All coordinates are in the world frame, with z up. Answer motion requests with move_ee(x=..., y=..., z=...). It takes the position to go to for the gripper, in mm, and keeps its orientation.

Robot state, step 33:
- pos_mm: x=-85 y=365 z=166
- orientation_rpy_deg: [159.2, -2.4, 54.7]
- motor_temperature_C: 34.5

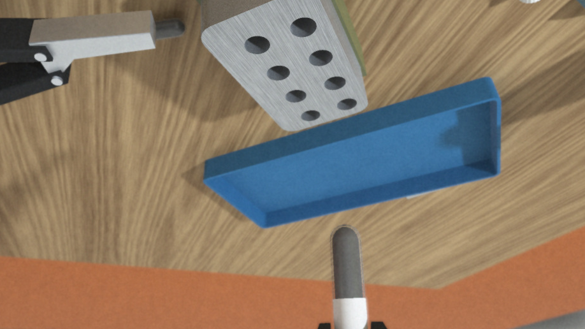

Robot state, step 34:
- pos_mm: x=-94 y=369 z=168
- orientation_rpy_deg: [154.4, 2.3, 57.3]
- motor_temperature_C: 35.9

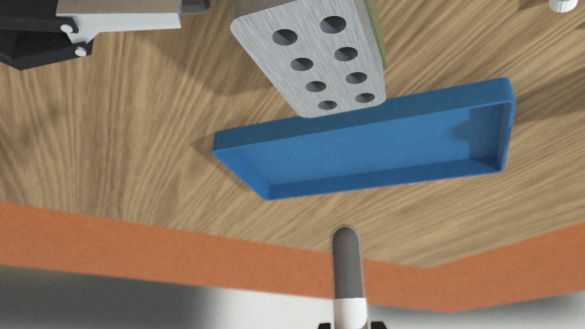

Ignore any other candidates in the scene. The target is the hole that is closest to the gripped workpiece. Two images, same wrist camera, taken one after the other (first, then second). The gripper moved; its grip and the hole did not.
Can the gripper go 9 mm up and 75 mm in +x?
move_ee(x=-19, y=369, z=177)

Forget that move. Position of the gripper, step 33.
x=-85 y=365 z=166
